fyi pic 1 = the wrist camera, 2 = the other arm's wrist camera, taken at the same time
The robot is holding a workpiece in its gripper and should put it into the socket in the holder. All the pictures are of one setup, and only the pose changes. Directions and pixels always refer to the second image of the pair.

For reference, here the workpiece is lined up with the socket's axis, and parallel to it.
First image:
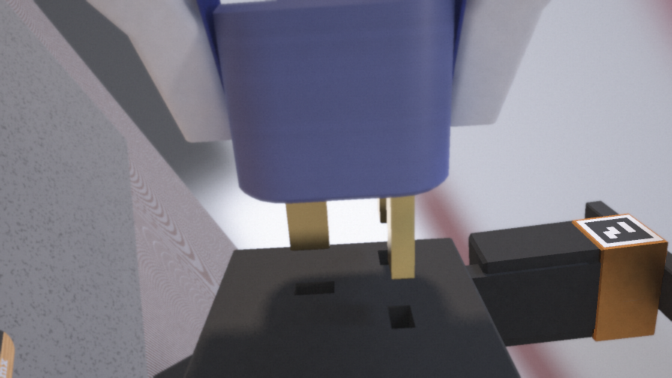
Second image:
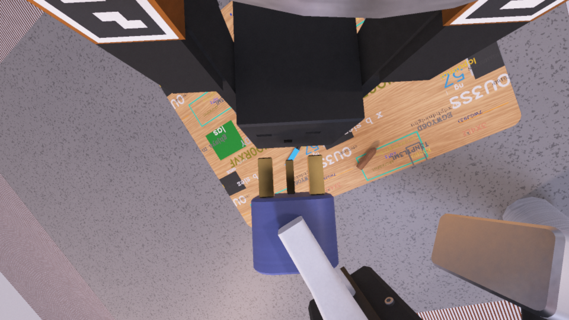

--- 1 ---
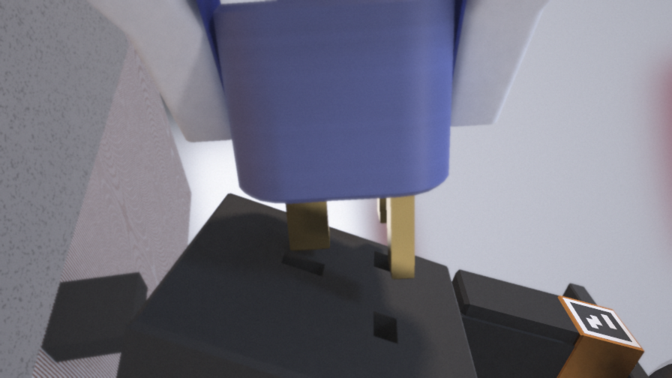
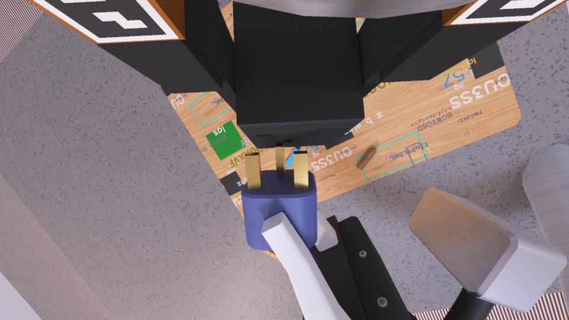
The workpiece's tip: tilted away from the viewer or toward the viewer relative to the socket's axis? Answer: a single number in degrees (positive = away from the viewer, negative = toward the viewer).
-22

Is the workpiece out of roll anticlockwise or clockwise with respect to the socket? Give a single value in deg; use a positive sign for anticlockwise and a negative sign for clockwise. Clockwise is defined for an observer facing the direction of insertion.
5

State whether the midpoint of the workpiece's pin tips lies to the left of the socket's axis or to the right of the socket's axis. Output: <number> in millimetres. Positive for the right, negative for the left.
-5.3
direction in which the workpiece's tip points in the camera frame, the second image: [-0.05, -0.96, -0.29]

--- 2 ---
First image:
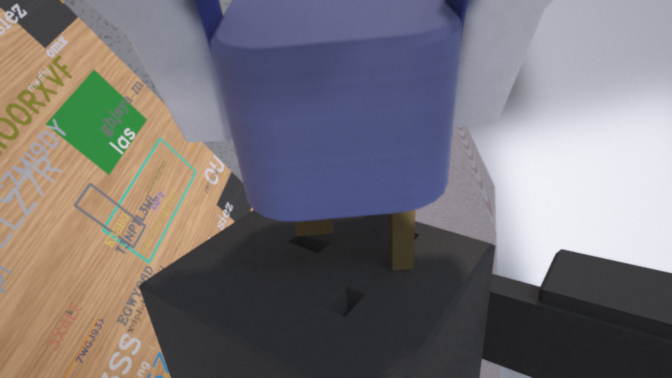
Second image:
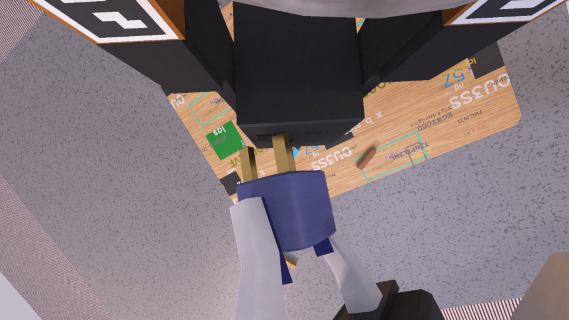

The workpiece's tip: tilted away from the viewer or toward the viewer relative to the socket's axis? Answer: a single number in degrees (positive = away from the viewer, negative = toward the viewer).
4

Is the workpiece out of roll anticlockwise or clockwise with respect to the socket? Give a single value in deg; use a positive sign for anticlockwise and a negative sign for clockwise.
38

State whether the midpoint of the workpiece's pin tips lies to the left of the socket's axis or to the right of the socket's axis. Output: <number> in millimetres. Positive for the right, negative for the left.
-6.7
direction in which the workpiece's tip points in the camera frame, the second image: [-0.17, -0.97, 0.17]

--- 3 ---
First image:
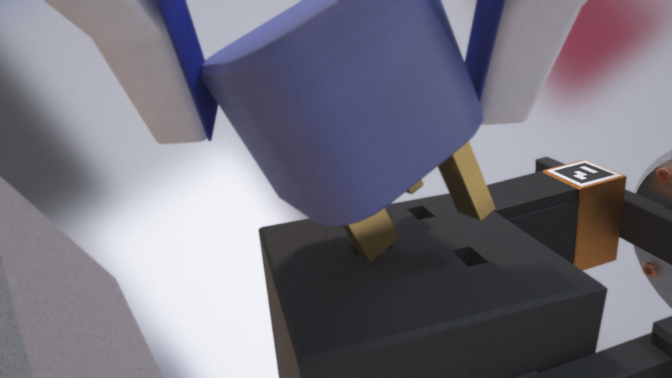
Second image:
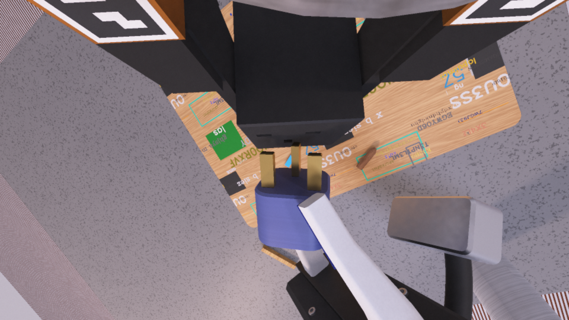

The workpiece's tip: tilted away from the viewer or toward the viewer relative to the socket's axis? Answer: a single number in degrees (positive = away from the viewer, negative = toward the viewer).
-24

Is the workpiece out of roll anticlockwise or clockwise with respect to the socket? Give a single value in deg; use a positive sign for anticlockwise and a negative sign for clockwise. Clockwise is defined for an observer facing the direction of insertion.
12

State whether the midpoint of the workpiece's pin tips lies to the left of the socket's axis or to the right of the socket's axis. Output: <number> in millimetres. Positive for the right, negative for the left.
2.5
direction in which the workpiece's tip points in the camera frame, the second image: [-0.03, -0.95, -0.32]

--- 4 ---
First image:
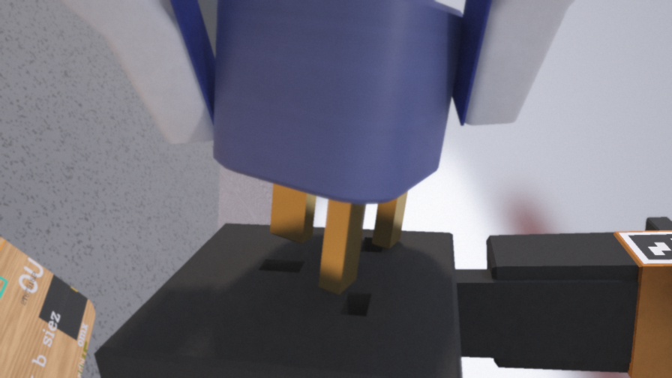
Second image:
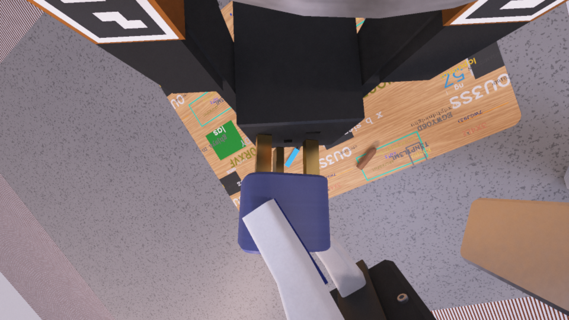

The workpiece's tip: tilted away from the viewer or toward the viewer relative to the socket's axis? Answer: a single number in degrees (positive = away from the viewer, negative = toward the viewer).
9

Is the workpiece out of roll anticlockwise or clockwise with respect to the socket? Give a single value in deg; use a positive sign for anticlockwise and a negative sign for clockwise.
-17

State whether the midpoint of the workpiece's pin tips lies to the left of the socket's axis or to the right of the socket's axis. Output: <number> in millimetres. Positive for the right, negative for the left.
-3.1
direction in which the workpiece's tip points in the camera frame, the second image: [0.01, -0.97, 0.25]

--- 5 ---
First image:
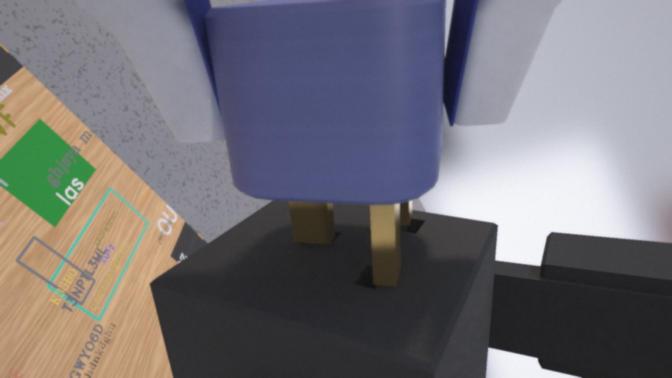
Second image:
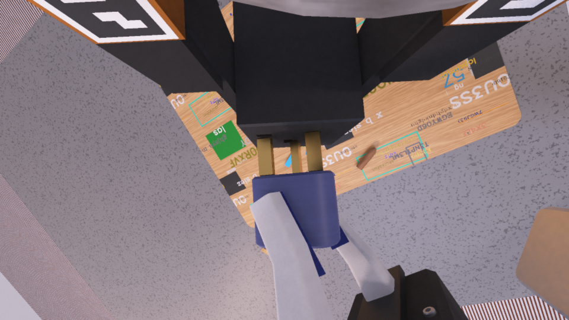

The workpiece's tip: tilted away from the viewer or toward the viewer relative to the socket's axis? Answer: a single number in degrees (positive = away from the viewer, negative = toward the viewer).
0

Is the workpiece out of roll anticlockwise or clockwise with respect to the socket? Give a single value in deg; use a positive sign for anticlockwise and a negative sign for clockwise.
14

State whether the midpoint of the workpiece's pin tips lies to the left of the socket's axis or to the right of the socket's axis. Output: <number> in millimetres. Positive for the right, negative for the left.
1.9
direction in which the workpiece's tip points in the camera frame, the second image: [-0.08, -0.99, 0.10]
